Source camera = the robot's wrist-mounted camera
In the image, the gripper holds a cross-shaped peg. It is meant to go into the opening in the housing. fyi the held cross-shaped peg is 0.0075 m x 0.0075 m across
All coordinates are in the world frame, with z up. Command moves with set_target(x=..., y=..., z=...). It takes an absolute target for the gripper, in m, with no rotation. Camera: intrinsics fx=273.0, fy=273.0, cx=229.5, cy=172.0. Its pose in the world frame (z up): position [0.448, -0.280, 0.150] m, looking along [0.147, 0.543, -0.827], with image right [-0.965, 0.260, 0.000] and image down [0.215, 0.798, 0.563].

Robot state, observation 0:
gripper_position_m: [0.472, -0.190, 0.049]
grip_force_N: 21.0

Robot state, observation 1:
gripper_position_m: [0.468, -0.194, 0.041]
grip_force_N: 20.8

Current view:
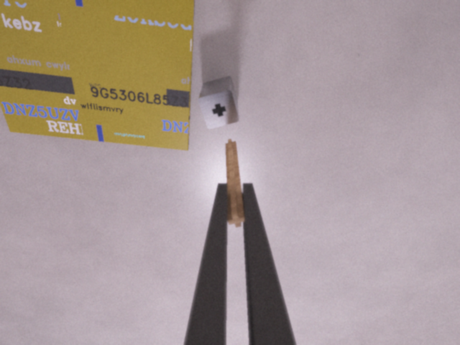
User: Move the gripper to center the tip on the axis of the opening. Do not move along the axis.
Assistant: set_target(x=0.469, y=-0.219, z=0.041)
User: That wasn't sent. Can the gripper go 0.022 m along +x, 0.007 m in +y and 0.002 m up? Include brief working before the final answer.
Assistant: Now at [0.468, -0.194, 0.041]
Move by [0.022, 0.007, 0.002]
x: 0.468 + 0.022 = 0.490
y: -0.194 + 0.007 = -0.187
z: 0.041 + 0.002 = 0.043
=> set_target(x=0.490, y=-0.187, z=0.043)
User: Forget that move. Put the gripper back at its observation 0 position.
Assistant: set_target(x=0.472, y=-0.190, z=0.049)
